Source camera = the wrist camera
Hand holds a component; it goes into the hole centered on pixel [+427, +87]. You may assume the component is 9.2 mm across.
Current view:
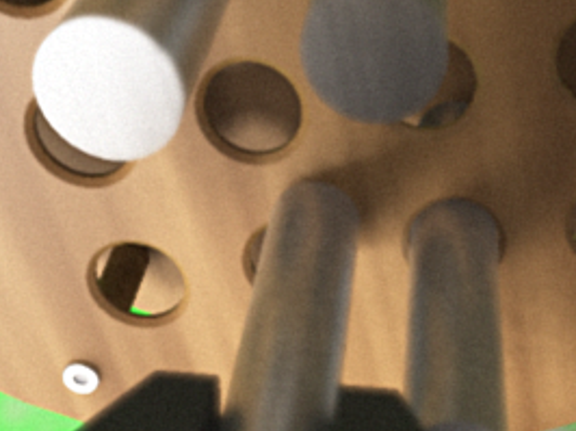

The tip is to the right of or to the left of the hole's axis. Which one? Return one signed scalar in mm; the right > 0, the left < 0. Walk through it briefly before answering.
Tip at (315, 222), hole at (427, 87)
Gap along the axis ≈ 1.3 mm
Pushed straight in, it lands at (316, 216)
Its miss has a component of 94.4 px to the left
Scale that way ≈ 10.11 px/mm
Offset = 94.4 / 10.11 = 9.3 mm
Answer: -9.3

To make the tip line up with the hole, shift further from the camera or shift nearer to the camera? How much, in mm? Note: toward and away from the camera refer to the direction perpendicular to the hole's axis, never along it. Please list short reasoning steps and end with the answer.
Tip at (315, 222), hole at (427, 87)
Gap along the axis ≈ 1.3 mm
Pushed straight in, it lands at (316, 216)
Its miss has a component of 143.3 px further from the camera
Scale that way ≈ 9.3 px/mm
Offset = 143.3 / 9.3 = 15.4 mm
Answer: nearer, 15.4 mm

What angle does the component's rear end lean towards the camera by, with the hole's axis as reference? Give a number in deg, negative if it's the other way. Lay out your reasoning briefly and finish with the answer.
If it were straight, the component would be seen about 30° from end-on
It's seen about 30° from end-on
Its rear end leans 30 - 30 = 0°
Answer: 0
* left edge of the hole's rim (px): (377, 79)
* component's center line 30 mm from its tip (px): (283, 402)
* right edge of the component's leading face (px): (360, 228)
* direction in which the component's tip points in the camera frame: [-0.01, -0.65, 0.76]
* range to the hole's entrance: 11.5 cm
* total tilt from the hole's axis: 0°
